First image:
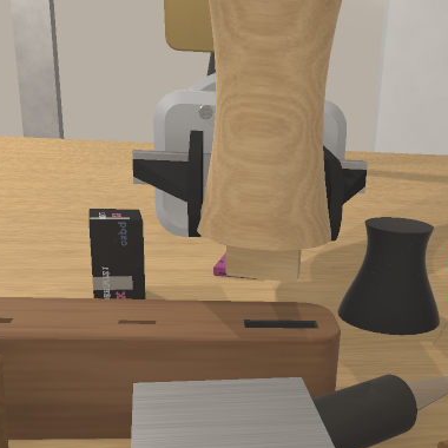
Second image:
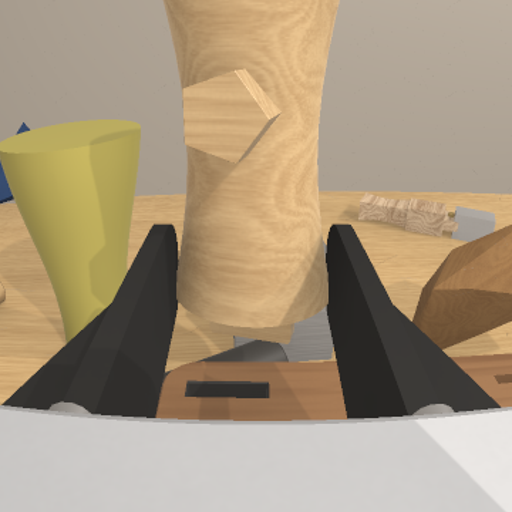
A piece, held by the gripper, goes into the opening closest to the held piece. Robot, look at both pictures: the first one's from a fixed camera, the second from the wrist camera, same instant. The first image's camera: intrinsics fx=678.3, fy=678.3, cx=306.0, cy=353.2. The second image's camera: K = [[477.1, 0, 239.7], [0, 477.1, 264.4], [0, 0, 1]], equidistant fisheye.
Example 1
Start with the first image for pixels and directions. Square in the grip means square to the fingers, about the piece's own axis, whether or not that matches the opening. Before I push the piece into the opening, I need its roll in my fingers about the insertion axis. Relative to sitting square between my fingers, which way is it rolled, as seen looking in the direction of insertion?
Clockwise

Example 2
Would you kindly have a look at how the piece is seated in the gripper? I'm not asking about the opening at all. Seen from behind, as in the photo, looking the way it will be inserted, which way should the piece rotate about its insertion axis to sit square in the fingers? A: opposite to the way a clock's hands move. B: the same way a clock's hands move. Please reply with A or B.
A

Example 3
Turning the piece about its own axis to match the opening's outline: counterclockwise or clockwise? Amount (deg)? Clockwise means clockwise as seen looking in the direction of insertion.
Counterclockwise, 15 degrees

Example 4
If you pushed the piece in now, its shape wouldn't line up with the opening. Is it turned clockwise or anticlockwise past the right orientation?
It's turned clockwise past it.

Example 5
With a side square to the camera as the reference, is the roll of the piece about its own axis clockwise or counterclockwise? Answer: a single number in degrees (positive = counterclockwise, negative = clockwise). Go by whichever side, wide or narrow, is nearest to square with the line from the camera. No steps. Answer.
-10

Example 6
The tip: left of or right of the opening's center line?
Left

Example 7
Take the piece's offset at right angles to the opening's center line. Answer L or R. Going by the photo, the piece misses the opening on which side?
L

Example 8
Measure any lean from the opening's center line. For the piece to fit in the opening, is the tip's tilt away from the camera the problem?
Yes

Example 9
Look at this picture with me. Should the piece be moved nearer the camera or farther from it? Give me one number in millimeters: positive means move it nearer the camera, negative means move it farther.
-4.4 mm

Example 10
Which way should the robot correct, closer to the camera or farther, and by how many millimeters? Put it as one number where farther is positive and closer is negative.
+4.4 mm
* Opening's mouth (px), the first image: (281, 324)
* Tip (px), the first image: (262, 276)
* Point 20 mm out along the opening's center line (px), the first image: (284, 260)
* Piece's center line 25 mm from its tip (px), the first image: (266, 190)
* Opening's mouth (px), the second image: (227, 389)
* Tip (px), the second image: (251, 333)
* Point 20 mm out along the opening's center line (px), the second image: (225, 329)
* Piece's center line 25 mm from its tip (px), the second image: (252, 243)
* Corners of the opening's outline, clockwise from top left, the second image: (188, 381), (267, 382), (267, 396), (186, 395)
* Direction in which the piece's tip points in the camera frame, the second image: [0.01, 0.90, 0.43]
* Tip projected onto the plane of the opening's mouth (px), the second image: (251, 380)
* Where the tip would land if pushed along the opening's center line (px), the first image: (260, 328)

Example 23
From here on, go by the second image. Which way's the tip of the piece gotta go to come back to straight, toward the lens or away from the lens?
Away
